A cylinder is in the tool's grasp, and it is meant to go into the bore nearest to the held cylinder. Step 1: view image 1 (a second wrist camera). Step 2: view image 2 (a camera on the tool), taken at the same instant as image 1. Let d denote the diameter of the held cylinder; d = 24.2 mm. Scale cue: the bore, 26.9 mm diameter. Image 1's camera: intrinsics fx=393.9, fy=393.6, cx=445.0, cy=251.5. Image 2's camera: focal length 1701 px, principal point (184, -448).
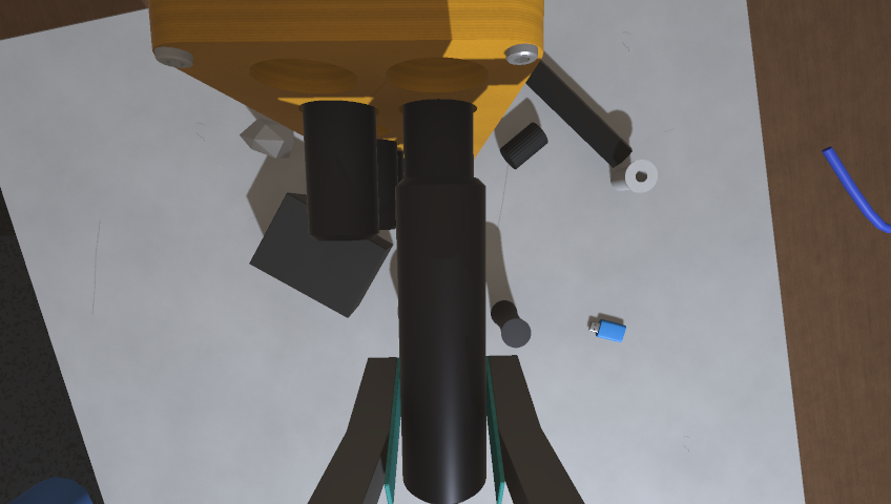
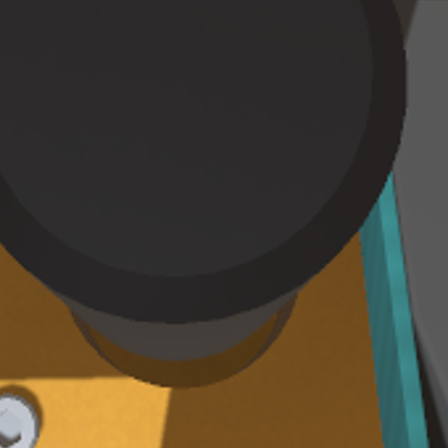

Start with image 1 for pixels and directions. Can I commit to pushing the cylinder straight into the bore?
Yes. It's lined up and straight, so guide it straight in.
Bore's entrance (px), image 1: (437, 77)
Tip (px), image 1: (440, 179)
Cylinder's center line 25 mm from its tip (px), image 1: (441, 271)
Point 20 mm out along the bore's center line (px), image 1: (438, 156)
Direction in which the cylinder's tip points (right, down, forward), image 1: [-0.01, -0.99, -0.11]
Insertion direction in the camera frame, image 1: [-0.01, -0.99, -0.11]
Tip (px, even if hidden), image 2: (176, 222)
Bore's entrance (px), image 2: (180, 252)
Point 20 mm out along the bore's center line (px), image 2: (181, 236)
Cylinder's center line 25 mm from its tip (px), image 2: (176, 193)
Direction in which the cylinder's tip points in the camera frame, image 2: [0.00, 0.45, 0.89]
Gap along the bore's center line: 26 mm
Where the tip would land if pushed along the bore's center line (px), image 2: (176, 244)
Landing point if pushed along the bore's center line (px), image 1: (438, 78)
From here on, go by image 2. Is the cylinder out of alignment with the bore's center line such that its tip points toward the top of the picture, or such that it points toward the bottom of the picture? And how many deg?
0°
